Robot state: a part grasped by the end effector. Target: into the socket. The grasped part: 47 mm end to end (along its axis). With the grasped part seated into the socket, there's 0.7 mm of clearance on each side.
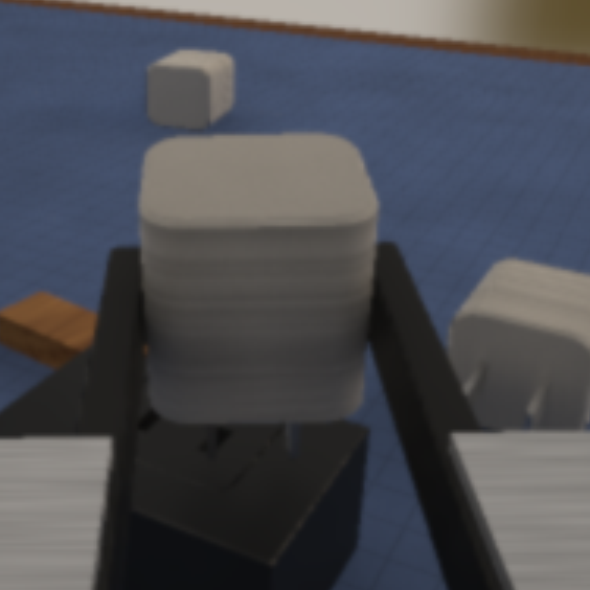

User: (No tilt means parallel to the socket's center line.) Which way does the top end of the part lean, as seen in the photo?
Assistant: Left
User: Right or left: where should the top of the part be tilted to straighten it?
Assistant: right
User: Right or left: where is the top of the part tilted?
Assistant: left
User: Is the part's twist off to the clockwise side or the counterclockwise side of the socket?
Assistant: counterclockwise
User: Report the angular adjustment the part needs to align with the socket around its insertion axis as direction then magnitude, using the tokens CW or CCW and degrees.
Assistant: CW 30
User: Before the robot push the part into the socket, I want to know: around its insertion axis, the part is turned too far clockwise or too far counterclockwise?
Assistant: Too far counterclockwise
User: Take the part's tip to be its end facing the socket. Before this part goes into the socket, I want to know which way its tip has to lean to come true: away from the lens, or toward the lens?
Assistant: Toward the lens
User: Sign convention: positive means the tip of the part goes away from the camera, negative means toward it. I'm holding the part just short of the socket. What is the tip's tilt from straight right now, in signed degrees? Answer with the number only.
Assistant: 5
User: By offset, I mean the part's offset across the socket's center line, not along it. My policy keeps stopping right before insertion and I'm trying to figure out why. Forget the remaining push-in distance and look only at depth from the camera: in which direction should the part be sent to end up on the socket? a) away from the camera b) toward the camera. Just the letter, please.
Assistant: a
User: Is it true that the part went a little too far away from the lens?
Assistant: No
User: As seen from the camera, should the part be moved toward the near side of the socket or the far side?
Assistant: far
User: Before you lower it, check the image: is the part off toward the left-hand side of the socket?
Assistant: No
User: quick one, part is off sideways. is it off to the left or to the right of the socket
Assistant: to the right
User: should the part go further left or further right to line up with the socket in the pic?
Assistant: further left
